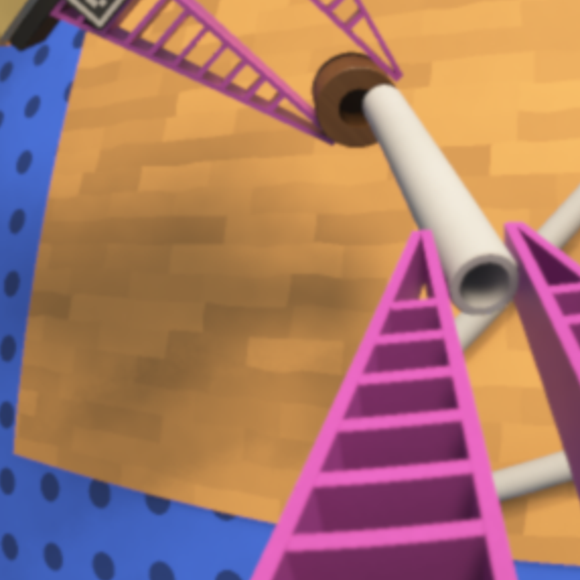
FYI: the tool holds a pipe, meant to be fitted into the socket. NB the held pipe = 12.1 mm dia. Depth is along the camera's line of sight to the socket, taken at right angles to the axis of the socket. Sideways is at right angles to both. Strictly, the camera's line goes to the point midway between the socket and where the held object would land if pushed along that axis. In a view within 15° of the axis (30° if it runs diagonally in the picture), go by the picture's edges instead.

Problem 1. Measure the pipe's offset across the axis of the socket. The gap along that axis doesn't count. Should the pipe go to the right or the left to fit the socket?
It should go to the left.
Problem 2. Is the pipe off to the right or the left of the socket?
It's off to the right.
